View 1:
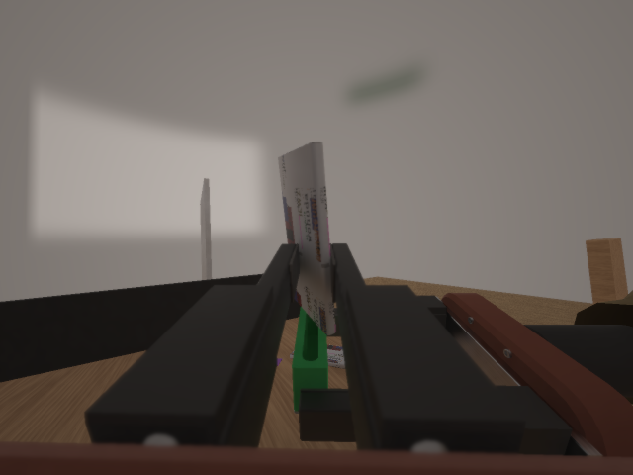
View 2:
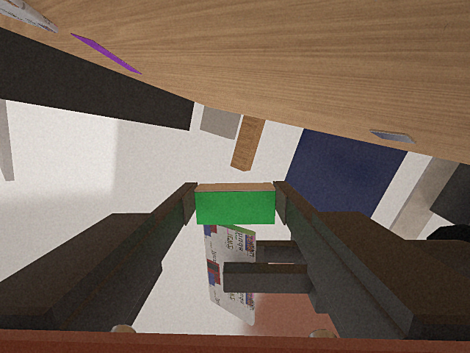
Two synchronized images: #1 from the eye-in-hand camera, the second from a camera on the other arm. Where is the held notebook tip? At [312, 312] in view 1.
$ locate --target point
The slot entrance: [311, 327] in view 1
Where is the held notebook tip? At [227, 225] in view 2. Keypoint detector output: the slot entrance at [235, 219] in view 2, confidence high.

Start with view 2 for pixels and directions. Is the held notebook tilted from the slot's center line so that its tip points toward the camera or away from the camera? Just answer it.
Toward
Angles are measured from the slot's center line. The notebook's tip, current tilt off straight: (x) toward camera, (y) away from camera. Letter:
x
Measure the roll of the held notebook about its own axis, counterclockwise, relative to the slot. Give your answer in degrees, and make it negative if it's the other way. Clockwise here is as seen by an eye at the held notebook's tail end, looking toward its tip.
28
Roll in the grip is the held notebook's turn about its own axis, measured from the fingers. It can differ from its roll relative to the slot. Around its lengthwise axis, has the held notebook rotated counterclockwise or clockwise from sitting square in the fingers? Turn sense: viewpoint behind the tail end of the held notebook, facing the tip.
Counterclockwise
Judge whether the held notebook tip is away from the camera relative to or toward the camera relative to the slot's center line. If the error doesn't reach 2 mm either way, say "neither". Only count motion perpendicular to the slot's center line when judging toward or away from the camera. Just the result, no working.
neither
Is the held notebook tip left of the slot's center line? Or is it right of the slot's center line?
Left
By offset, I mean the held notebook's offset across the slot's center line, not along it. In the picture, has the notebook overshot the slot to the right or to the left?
It has overshot to the left.
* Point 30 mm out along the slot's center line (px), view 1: [311, 288]
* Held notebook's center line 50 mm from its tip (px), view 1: [305, 247]
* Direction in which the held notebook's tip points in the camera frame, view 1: [0.09, 0.97, 0.23]
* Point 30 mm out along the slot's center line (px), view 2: [236, 246]
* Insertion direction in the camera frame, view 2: [-0.03, -0.98, -0.22]
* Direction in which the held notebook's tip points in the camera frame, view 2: [-0.03, -0.96, -0.29]
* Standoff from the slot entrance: 6.6 mm
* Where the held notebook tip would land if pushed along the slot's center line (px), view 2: [227, 219]
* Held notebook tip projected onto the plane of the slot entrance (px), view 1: [312, 320]
